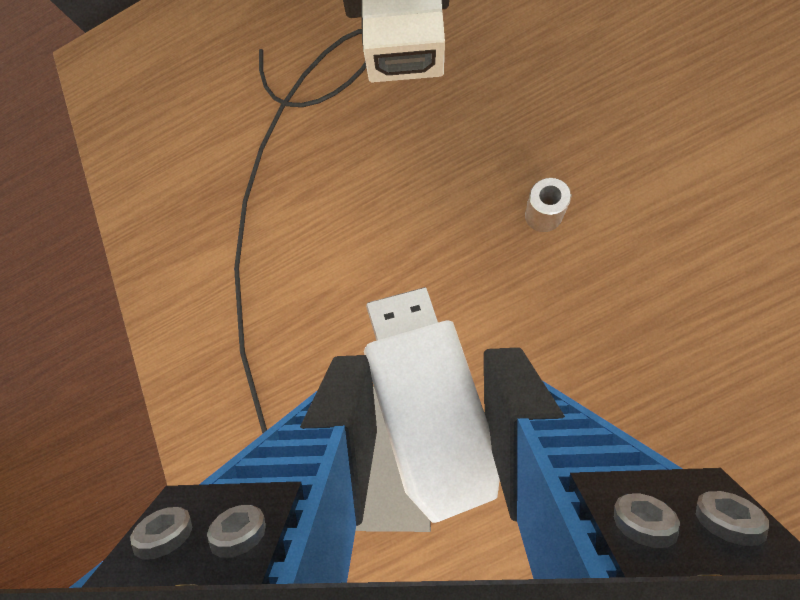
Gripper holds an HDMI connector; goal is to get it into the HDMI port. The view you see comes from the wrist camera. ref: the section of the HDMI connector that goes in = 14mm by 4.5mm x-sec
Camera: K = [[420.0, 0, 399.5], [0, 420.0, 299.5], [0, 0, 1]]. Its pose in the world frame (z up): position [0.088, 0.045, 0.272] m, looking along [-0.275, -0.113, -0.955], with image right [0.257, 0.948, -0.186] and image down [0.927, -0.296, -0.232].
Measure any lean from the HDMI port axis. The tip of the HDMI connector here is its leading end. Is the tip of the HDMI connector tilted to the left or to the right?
The tip is tilted to the left.
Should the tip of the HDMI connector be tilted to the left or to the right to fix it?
The tip should be tilted to the right.
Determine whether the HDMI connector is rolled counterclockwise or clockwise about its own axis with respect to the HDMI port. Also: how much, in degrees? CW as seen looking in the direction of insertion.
clockwise, 12°
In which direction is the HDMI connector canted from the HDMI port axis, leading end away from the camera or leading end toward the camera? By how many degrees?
toward, 4°
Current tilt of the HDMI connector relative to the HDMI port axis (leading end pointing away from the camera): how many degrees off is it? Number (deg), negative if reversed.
-4
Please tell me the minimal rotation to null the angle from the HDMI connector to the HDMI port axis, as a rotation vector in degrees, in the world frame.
[-1, -6, -14]
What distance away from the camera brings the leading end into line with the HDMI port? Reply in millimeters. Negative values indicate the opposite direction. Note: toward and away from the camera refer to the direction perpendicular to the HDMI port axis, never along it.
+2.7
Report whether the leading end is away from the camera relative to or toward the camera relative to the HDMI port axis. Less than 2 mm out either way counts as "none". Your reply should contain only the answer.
toward
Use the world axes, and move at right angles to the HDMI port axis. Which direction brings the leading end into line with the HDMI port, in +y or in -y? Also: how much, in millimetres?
+y, 4.4 mm
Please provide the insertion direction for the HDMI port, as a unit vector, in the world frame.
[-0.98, 0.22, -0.03]
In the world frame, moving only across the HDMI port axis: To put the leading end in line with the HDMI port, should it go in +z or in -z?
-z
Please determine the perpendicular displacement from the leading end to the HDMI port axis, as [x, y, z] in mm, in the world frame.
[1.1, 4.4, -3.5]
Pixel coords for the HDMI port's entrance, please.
(405, 63)
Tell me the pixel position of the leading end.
(395, 297)
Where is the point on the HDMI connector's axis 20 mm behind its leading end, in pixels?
(422, 382)
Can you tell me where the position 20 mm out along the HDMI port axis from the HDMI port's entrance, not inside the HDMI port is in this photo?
(408, 123)
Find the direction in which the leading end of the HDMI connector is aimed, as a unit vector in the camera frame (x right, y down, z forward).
[-0.30, -0.93, 0.21]
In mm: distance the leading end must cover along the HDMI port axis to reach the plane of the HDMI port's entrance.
68.7 mm
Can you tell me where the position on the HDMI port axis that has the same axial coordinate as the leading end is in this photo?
(417, 299)
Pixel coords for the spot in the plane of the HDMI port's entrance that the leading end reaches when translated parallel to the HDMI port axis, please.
(386, 56)
